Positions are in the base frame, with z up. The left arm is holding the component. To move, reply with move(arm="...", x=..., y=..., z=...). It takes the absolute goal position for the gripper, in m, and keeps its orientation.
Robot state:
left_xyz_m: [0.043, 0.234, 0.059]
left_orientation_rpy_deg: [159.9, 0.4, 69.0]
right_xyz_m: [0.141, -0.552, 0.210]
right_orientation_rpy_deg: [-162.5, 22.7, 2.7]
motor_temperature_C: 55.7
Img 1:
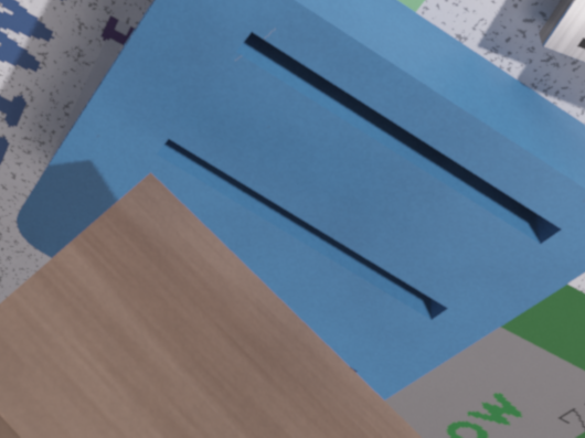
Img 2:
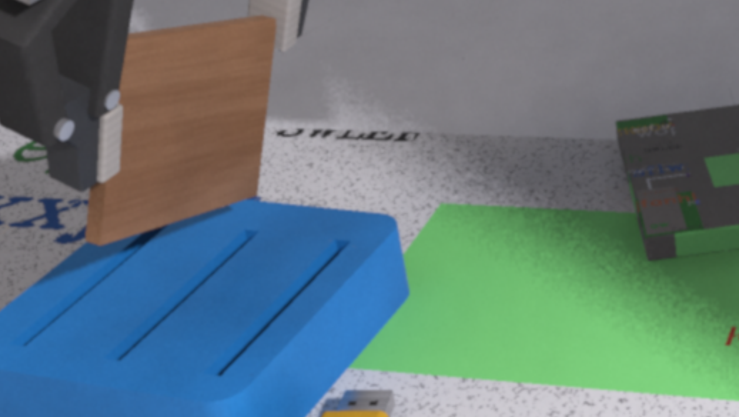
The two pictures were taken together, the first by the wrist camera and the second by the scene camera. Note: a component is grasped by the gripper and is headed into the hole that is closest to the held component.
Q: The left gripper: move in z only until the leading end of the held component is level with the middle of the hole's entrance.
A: move(arm="left", x=0.043, y=0.234, z=0.039)
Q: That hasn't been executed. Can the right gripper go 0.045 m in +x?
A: move(arm="right", x=0.186, y=-0.552, z=0.210)
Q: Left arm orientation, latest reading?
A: [159.9, 0.4, 69.0]
